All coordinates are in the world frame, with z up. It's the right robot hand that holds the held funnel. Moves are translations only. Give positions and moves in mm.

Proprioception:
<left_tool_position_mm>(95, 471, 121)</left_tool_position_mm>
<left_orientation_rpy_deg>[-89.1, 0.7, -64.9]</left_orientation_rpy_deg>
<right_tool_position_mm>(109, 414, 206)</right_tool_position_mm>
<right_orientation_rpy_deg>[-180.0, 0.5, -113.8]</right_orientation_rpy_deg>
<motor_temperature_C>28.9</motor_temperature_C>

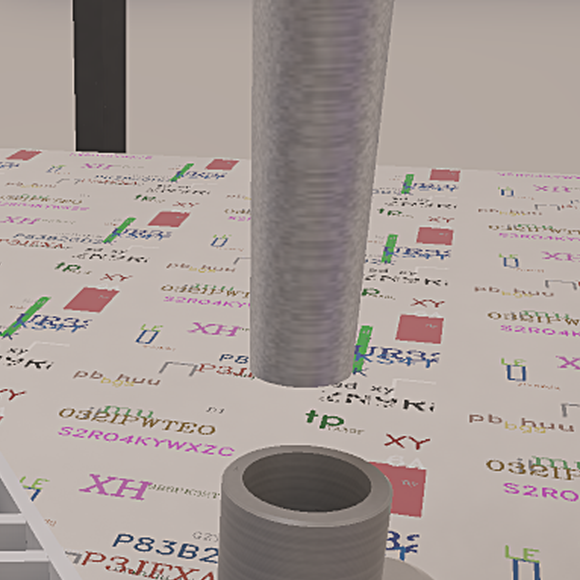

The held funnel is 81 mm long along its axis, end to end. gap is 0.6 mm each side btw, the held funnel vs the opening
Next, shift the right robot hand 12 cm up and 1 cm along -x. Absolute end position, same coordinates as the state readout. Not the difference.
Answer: (99, 414, 326)

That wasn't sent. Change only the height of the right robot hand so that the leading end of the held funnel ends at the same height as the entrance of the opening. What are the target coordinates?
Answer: (109, 414, 191)
